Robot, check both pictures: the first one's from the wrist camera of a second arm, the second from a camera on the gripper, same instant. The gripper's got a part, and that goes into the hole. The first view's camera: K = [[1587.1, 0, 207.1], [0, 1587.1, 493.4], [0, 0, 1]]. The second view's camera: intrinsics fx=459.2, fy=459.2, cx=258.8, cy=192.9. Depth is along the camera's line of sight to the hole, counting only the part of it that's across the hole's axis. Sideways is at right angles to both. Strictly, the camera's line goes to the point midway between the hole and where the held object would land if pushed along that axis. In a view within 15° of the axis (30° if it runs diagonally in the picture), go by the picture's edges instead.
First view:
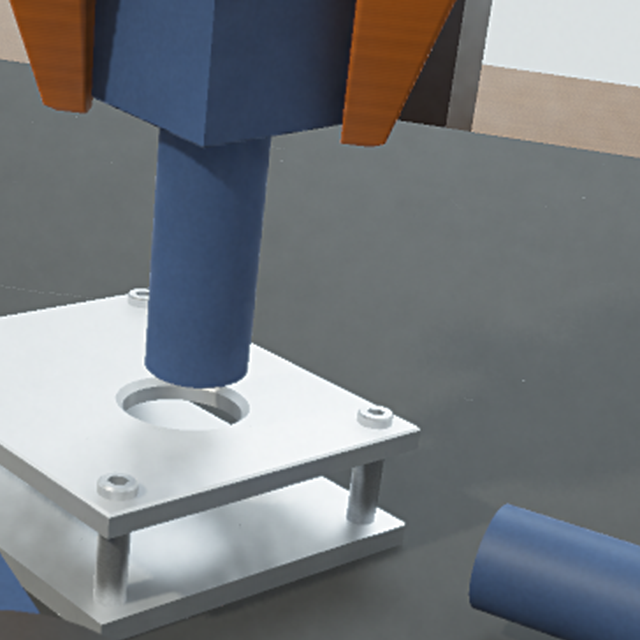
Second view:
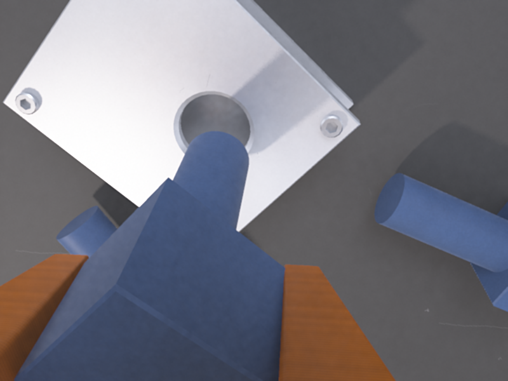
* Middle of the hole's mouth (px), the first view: (182, 402)
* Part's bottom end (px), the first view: (196, 365)
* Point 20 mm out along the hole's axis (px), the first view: (193, 287)
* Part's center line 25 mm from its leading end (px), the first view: (208, 217)
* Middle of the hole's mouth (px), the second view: (213, 131)
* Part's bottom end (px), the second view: (217, 160)
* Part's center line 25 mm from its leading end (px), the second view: (199, 214)
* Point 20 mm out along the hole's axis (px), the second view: (200, 161)
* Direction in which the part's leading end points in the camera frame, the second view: [0.08, -0.53, 0.85]
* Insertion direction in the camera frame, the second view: [0.07, -0.48, 0.88]
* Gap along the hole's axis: 8.7 mm
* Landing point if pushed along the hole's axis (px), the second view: (222, 147)
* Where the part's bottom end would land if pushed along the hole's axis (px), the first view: (191, 415)
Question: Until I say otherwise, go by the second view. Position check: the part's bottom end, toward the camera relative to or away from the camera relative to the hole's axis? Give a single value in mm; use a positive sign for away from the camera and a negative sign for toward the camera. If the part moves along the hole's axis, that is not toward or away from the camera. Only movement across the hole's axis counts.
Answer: 3.6
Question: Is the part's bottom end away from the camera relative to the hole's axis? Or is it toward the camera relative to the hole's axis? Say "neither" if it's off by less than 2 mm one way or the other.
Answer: Away
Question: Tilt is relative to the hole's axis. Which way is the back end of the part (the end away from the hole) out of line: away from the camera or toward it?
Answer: Away from the camera
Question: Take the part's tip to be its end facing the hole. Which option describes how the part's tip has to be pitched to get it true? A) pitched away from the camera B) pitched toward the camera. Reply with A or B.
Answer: A
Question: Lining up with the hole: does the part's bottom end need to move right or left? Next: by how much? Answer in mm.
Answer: Left, 3.9 mm
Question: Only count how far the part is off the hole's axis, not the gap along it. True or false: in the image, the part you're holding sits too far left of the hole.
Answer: False
